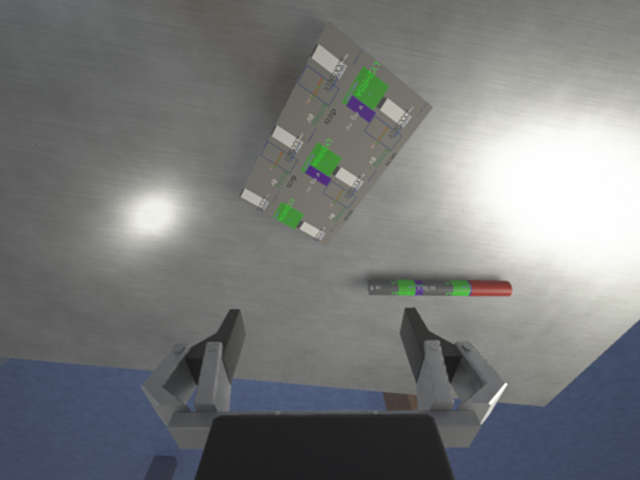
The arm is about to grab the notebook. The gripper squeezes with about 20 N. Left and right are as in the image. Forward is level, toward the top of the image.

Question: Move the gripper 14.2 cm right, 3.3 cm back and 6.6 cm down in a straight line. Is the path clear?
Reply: Yes
